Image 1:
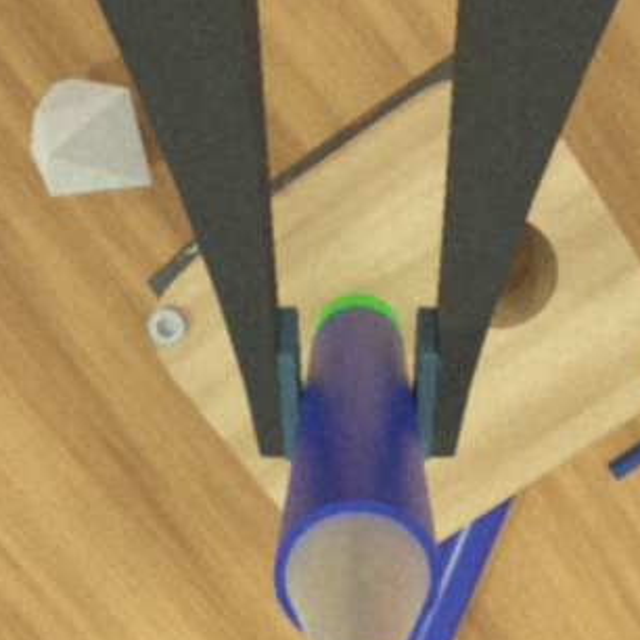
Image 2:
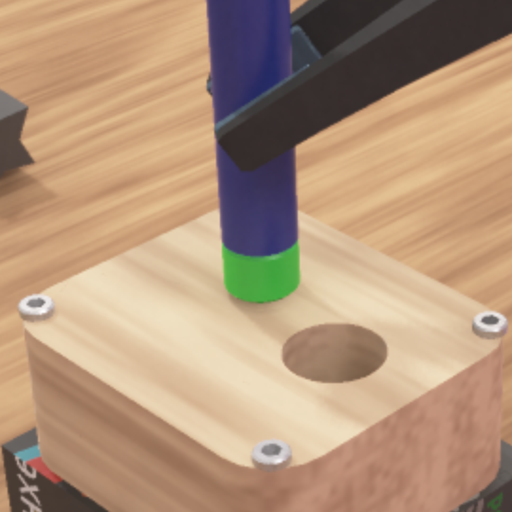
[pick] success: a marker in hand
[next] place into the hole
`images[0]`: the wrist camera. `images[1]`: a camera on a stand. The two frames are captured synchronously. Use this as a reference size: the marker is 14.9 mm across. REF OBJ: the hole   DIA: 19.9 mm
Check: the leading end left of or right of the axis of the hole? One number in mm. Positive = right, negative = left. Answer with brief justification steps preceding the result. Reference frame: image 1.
Leading end at (357,334), hole at (500,272)
Gap along the axis ≈ 1.1 mm
Pushed straight in, it lands at (357,333)
Its miss has a component of 141.9 px left
Scale that way ≈ 5.92 px/mm
Offset = 141.9 / 5.92 = 24.0 mm
Answer: -24.0
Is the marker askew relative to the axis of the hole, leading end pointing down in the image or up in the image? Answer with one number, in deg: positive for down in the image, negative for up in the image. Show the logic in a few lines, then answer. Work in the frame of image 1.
Leading end at (357,334)
50 mm back along its center line: (357,431)
If it were straight, that would be at (357,431)
The difference has a component of 0.0 px up in the image
At about 7.67 px/mm, that's 0.0 / 7.67 = 0.0 mm
Its tail end leans asin(0.0 / 50) = 0° that way
Answer: 0
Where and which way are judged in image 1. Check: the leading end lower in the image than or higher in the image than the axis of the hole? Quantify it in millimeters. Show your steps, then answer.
Leading end at (357,334), hole at (500,272)
Gap along the axis ≈ 1.1 mm
Pushed straight in, it lands at (357,333)
Its miss has a component of 62.6 px down in the image
Scale that way ≈ 5.74 px/mm
Offset = 62.6 / 5.74 = 10.9 mm
Answer: 10.9 mm lower
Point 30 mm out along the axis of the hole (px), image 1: (528,310)
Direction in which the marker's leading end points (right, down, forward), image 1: [0.00, -0.45, 0.89]
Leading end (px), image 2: (262,285)
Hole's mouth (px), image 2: (334,352)
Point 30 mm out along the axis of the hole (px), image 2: (330,213)
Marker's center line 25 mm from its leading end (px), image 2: (256,173)
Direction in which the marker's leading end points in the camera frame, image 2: [-0.02, 0.86, 0.52]
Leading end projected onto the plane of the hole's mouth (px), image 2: (262,289)
